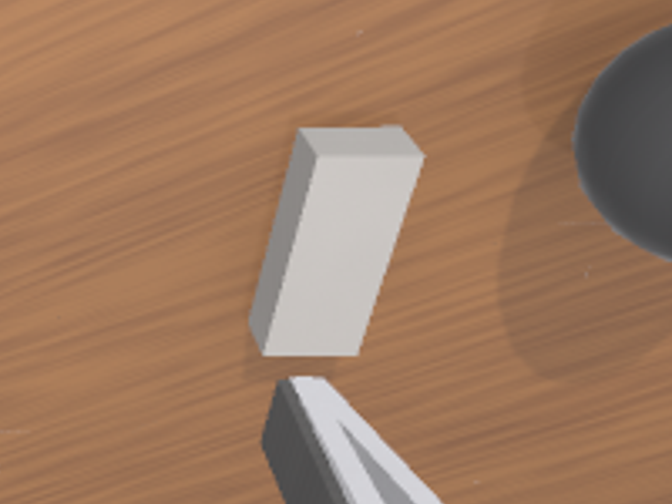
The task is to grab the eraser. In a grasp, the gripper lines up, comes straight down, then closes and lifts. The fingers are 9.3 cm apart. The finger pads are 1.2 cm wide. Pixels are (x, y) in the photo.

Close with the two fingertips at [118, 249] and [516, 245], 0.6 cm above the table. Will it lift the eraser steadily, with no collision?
Yes
